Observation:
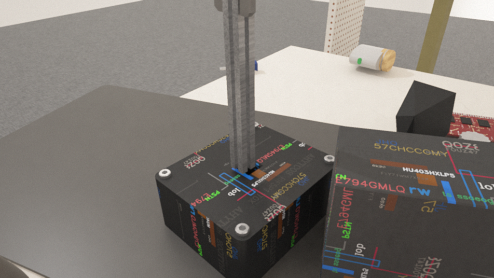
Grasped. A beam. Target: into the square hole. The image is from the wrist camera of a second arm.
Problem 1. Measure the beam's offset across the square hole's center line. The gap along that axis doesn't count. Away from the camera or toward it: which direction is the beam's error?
Toward the camera.

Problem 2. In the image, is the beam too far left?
Yes

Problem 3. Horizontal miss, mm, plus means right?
-3.1 mm
